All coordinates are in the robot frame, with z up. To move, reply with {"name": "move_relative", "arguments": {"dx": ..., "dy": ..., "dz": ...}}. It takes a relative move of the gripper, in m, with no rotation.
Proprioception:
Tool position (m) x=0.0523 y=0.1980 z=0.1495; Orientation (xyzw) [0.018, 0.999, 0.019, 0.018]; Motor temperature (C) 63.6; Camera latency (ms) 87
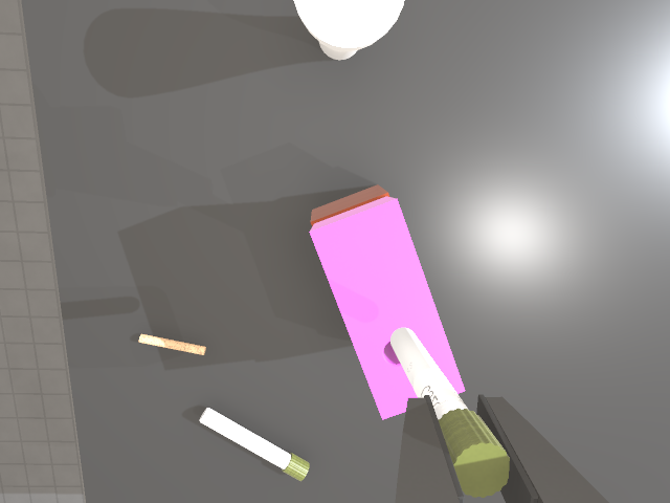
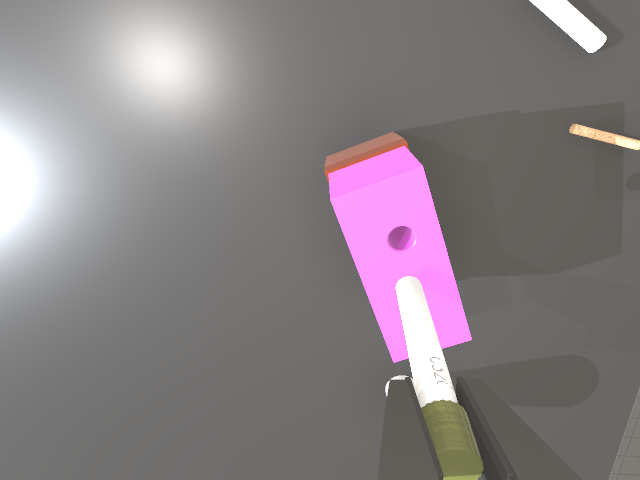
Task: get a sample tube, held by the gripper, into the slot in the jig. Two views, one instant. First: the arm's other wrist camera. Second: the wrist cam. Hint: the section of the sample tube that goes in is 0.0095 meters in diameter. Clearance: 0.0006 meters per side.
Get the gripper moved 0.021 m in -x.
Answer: {"name": "move_relative", "arguments": {"dx": -0.0210, "dy": 0.0000, "dz": 0.0000}}

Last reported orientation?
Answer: [0.018, 0.999, 0.019, 0.018]
